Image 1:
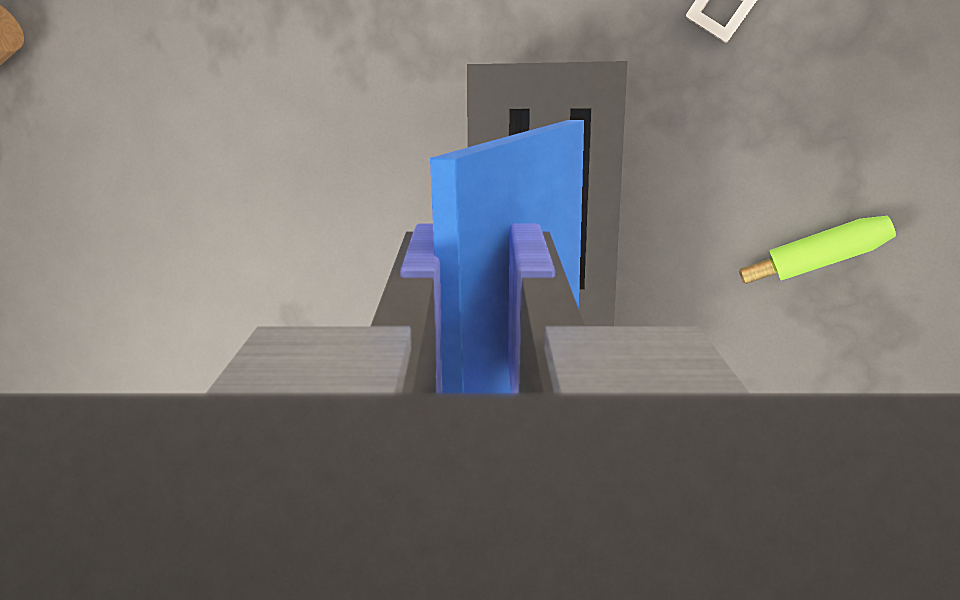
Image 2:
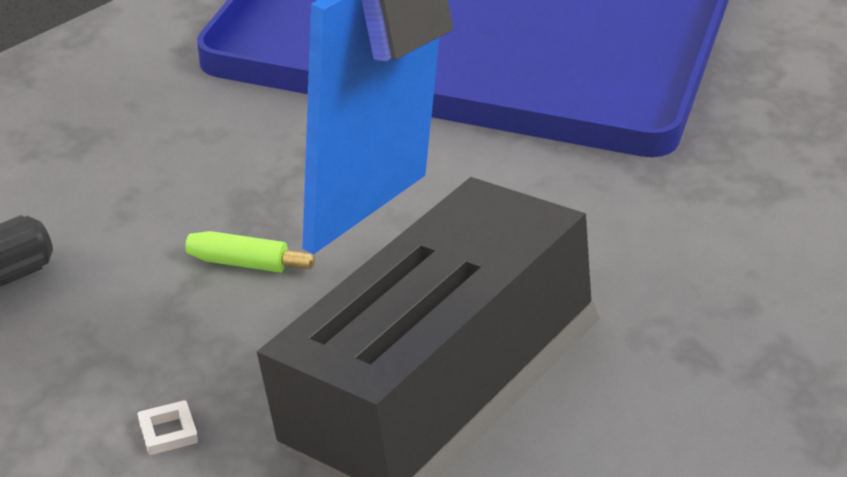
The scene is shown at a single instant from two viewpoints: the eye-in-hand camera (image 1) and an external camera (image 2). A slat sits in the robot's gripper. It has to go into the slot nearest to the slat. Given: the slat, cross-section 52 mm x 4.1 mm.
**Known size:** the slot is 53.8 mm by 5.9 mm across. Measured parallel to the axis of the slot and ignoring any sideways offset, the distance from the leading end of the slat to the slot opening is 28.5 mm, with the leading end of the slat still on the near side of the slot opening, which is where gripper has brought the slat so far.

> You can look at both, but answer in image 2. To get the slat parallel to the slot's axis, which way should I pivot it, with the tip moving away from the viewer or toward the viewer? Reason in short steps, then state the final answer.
If it were straight, the slat would be seen about 57° from end-on
It's seen about 52° from end-on
Its back end leans 57 - 52 = 5° toward the viewer, so its tip points away from the viewer
Answer: Toward

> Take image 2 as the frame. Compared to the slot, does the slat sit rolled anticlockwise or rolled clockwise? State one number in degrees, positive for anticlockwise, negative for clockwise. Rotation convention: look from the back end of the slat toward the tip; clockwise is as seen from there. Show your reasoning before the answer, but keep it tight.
Across its tip, its midline runs from x=360, y=208 to x=371, y=214
Matched to the slot, that would run from x=360, y=208 to x=371, y=214
So it's rolled about 0°
Answer: 0

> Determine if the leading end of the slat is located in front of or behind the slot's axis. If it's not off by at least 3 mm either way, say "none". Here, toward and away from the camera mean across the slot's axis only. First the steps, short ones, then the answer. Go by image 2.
Tip at x=366, y=211, slot at x=374, y=292
Gap along the axis ≈ 28.5 mm
Pushed straight in, it lands at x=378, y=288
Its miss has a component of 3.0 px away from the viewer
Scale that way ≈ 1.94 px/mm
Offset = 3.0 / 1.94 = 1.5 mm
Answer: none

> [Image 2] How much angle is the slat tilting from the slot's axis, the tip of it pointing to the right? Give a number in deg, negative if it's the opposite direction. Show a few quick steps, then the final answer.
Tip at x=366, y=211
30 mm back along its center line: x=371, y=127
If it were straight, that would be at x=351, y=123
The difference has a component of 19.2 px to the right
At about 3.54 px/mm, that's 19.2 / 3.54 = 5.4 mm
Its back end leans asin(5.4 / 30) = 10° that way, so its tip points to the left
Answer: -10

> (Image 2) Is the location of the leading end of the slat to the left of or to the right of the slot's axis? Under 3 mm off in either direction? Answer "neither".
neither

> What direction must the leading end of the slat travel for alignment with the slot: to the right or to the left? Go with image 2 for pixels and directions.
Left

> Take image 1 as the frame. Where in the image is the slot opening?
x=577, y=202

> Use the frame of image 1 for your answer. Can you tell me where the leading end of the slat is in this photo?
x=573, y=223

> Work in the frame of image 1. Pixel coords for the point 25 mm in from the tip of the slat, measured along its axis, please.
x=547, y=246

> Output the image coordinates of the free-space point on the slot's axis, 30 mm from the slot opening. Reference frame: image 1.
x=573, y=216

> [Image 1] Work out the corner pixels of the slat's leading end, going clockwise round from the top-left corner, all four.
x=567, y=119, x=584, y=120, x=578, y=318, x=563, y=317

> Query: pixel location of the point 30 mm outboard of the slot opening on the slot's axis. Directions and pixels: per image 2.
x=360, y=210

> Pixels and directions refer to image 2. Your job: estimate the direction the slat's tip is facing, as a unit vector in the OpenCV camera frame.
[-0.08, 0.78, 0.63]

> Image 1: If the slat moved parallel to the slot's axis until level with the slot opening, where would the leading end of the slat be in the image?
x=577, y=209

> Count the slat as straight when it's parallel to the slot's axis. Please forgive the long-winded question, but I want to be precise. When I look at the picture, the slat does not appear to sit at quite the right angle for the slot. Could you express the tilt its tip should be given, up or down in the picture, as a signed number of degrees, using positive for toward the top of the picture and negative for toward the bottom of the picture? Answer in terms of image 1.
-4°

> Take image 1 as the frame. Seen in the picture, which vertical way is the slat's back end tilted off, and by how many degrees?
Down, 4°
